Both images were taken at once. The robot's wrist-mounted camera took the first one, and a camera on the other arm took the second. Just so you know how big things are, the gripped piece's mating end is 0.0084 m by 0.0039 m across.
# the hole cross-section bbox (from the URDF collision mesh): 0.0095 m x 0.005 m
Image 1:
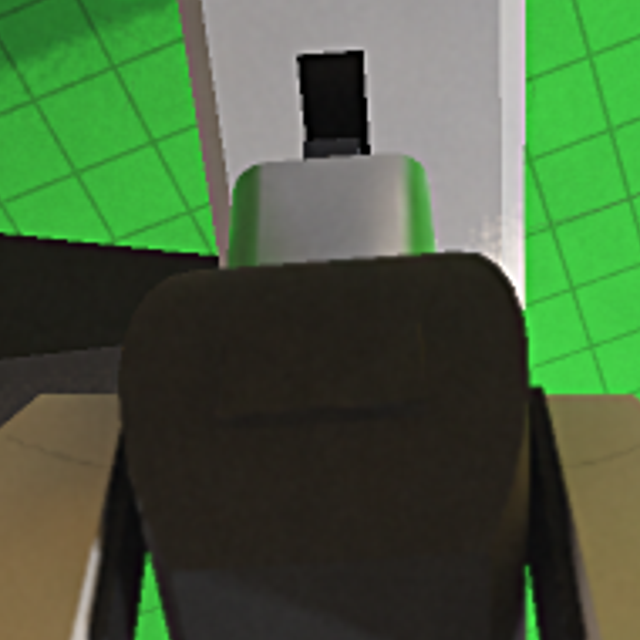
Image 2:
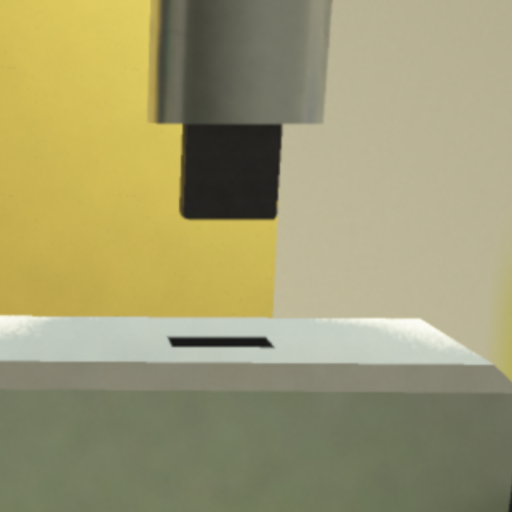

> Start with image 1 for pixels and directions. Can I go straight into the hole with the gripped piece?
Yes. It's lined up and straight, so push it straight in.
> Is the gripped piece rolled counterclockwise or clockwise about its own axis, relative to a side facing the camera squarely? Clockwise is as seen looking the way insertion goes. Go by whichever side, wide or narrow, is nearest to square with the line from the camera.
Counterclockwise
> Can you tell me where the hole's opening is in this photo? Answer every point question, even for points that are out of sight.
(334, 110)
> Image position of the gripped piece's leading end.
(335, 189)
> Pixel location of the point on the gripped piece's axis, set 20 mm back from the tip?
(338, 359)
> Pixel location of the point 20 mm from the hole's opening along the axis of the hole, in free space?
(335, 254)
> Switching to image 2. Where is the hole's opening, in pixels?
(219, 341)
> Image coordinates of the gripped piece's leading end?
(226, 217)
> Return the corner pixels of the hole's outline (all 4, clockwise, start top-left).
(167, 336), (266, 337), (275, 347), (171, 346)
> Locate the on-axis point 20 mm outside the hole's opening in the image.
(230, 120)
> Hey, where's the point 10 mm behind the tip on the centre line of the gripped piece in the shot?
(232, 103)
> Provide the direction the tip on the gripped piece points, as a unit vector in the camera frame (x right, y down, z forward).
[0.00, 0.96, 0.29]
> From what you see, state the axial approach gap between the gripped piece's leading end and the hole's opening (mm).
11
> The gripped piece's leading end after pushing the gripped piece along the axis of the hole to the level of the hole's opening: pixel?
(220, 341)
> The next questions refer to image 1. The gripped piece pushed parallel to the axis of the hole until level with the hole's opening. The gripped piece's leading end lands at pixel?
(335, 111)
